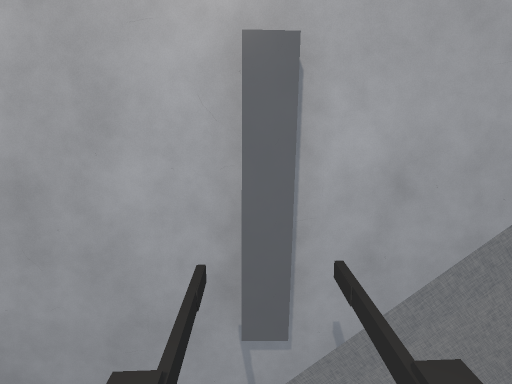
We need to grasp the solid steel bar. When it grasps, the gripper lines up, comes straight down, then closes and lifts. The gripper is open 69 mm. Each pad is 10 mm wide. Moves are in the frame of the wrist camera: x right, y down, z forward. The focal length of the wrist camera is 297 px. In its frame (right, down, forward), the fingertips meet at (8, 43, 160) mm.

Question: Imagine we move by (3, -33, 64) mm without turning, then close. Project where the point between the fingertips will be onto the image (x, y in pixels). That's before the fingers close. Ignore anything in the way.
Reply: (270, 204)

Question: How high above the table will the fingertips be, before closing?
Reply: 32 mm

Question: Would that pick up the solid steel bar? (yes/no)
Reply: no

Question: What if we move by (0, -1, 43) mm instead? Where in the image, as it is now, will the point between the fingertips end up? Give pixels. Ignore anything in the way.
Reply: (267, 252)

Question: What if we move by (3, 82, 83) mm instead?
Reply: (268, 344)

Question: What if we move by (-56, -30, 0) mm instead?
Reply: (167, 214)
